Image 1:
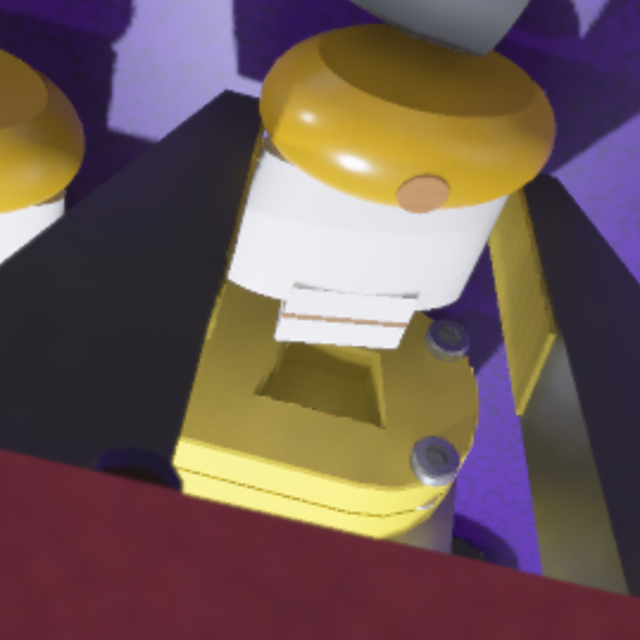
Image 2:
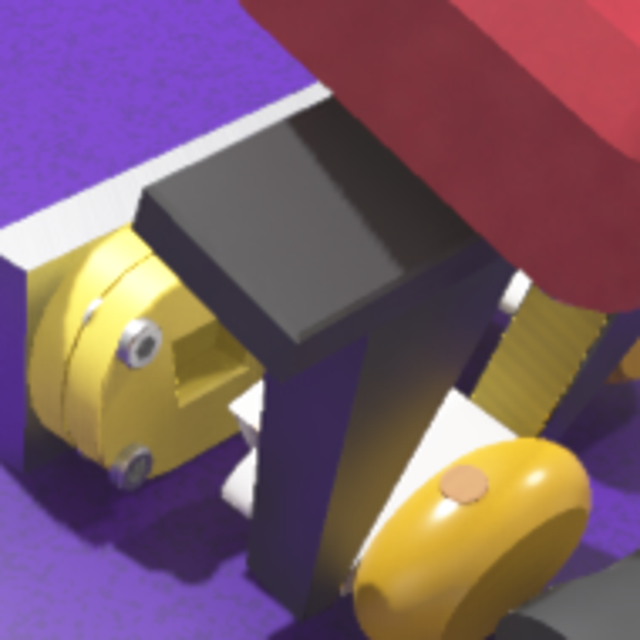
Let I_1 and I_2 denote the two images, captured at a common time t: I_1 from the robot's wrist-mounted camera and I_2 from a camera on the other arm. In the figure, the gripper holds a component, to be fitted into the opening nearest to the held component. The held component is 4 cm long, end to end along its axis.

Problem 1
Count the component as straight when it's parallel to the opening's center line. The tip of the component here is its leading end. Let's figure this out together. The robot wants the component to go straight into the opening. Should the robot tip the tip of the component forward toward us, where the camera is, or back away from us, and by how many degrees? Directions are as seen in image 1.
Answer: Back away from us, 4 degrees.
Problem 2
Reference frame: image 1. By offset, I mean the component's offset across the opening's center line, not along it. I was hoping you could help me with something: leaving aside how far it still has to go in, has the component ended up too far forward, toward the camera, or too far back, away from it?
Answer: back
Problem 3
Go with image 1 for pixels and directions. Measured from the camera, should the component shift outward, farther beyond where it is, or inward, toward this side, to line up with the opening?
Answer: Inward
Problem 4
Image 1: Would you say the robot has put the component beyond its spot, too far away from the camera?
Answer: Yes
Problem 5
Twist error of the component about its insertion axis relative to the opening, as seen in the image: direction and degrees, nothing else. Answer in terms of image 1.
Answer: counterclockwise 16°
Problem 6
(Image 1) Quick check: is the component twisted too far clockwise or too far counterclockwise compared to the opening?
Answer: counterclockwise
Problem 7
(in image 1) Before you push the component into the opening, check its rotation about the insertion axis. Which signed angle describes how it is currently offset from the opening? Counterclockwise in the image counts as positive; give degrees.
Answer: +16°
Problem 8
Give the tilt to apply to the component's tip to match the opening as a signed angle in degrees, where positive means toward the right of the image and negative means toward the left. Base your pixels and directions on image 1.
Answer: +2°
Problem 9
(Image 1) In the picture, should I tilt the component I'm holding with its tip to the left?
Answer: No
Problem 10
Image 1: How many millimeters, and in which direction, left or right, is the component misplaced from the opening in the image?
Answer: 2.1 mm, left
